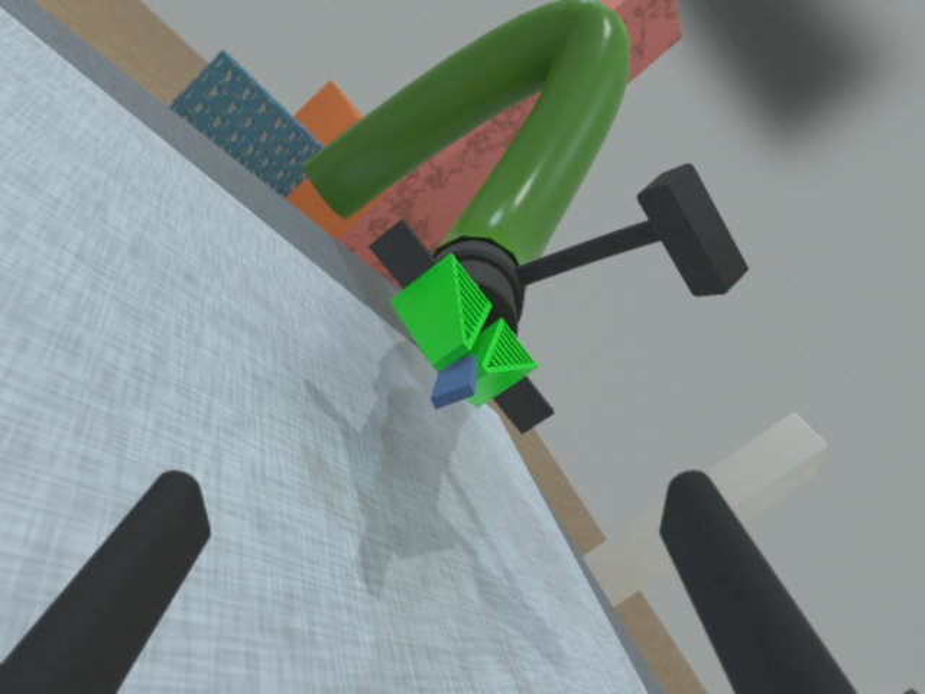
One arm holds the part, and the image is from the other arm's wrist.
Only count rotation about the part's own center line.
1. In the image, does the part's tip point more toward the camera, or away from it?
toward

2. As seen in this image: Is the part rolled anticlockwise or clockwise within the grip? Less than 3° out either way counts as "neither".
clockwise
